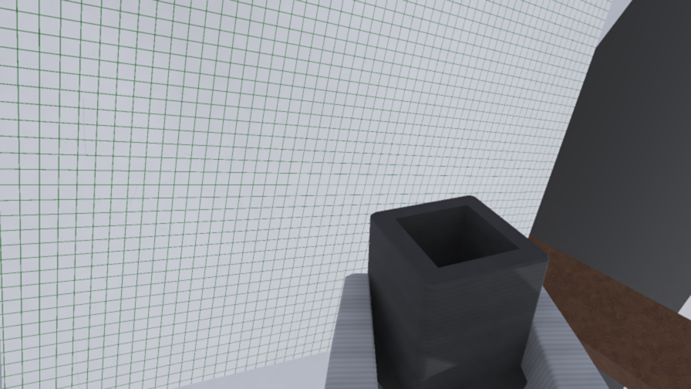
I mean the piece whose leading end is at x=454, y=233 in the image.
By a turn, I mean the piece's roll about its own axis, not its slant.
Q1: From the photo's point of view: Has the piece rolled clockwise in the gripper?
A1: No
